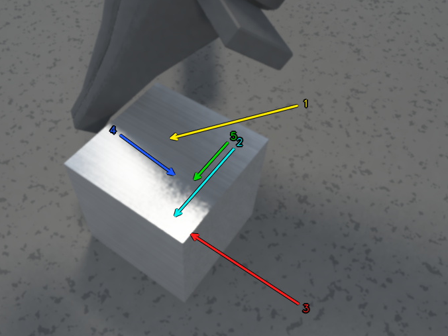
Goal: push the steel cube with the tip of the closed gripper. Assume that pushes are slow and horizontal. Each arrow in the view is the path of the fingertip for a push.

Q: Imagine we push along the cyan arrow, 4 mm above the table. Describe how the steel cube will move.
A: It slides along with almost no turn.
